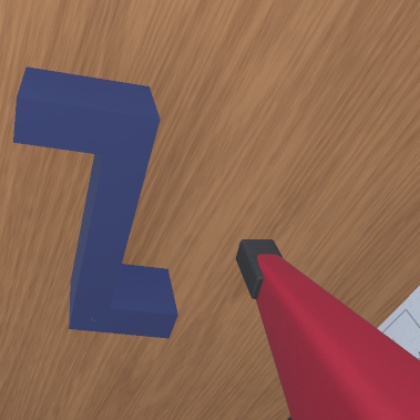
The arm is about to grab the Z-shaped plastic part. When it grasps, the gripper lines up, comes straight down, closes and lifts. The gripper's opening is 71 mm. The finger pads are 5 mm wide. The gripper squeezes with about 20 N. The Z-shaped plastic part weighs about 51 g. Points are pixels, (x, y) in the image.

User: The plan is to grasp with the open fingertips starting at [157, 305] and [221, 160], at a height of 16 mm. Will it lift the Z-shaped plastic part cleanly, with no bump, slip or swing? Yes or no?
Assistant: No
